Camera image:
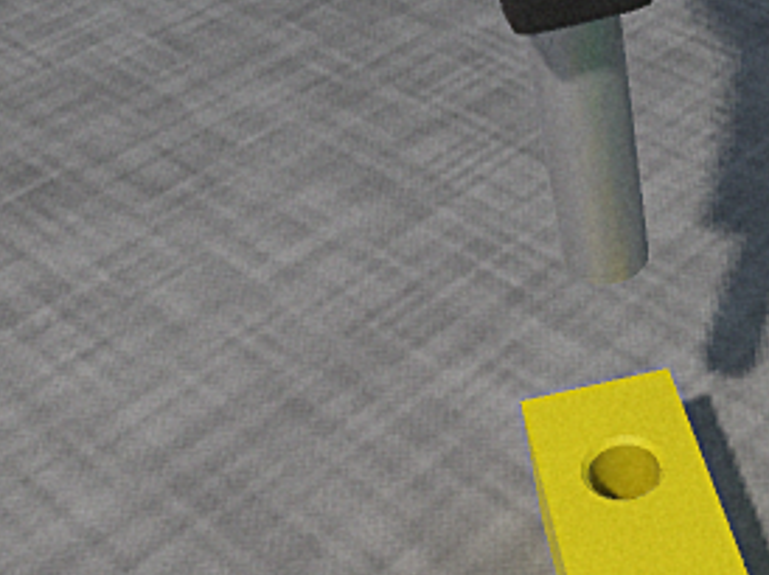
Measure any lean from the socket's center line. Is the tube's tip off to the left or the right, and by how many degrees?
The right, 2°

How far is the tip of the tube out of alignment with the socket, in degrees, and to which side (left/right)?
2 degrees, right

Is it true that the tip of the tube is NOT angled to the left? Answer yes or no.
yes

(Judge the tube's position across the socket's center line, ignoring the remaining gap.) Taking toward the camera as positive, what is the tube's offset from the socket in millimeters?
3.7 mm

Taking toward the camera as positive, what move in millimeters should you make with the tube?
-3.7 mm

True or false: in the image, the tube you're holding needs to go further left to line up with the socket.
True

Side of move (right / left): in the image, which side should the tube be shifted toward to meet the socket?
Left
